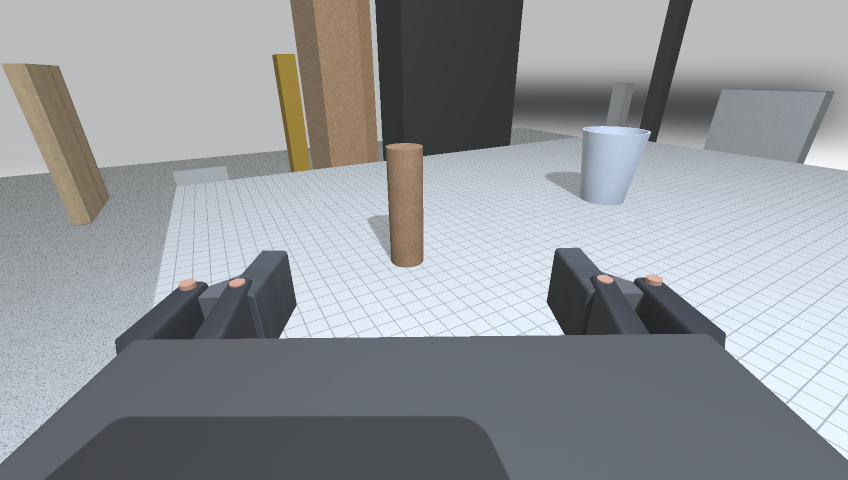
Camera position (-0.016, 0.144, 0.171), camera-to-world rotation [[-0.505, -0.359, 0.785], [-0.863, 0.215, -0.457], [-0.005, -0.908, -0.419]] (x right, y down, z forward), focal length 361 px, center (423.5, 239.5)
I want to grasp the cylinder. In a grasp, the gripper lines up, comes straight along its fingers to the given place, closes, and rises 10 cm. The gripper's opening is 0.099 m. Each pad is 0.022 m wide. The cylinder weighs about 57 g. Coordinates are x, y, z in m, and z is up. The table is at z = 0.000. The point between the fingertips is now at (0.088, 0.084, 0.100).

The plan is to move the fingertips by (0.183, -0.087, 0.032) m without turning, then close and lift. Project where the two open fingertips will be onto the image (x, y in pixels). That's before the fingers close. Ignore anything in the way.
(344, 125) and (460, 124)

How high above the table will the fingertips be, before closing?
0.132 m

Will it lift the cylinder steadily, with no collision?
No.

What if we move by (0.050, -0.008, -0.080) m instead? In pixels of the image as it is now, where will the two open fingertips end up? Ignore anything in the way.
(310, 354) and (475, 352)

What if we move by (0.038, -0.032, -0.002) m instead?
(341, 232) and (535, 230)

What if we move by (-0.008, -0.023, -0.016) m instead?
(359, 305) and (598, 303)

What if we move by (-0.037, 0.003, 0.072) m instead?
(265, 71) and (717, 69)

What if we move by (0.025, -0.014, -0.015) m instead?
(316, 274) and (525, 272)

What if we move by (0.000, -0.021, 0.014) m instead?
(341, 233) and (592, 231)

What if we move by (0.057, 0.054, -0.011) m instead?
(145, 274) and (364, 272)

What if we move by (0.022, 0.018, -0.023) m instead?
(247, 313) and (474, 310)
